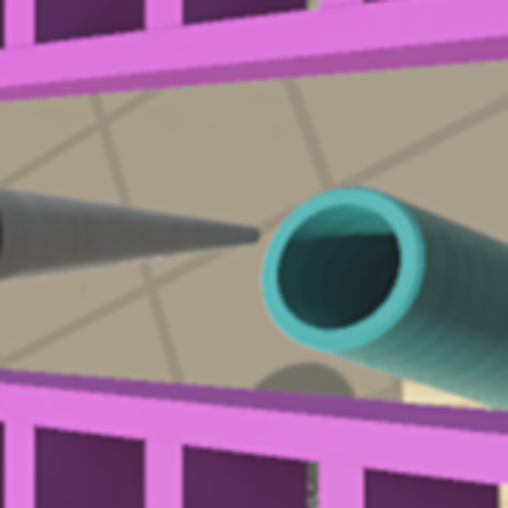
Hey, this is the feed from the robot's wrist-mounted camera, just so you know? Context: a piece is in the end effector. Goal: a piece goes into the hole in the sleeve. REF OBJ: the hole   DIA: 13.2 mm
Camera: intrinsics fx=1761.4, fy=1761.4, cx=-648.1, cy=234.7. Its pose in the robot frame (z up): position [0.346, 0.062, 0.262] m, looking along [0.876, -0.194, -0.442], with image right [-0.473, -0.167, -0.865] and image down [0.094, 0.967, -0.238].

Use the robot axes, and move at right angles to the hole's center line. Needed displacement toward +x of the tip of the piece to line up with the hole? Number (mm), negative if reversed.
0
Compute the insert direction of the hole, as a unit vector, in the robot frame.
[0.00, 0.00, -1.00]
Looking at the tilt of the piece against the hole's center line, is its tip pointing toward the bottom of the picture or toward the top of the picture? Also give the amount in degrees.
Up, 13 deg
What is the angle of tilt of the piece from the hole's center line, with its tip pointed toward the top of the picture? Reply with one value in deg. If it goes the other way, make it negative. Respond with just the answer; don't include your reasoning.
13
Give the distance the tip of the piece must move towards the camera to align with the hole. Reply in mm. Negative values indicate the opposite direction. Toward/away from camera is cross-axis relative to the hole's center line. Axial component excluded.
0
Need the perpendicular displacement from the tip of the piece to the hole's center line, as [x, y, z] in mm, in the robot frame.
[-0.3, 0.1, 0.0]
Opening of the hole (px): (337, 266)
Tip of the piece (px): (251, 235)
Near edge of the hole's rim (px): (394, 288)
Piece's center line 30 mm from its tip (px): (31, 235)
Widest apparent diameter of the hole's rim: 135 px
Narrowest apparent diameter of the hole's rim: 116 px
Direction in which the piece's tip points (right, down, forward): [0.89, 0.00, 0.45]
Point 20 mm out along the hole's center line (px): (208, 219)
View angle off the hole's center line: 36 deg
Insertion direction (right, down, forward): [0.86, 0.24, 0.44]
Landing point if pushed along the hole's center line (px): (333, 265)
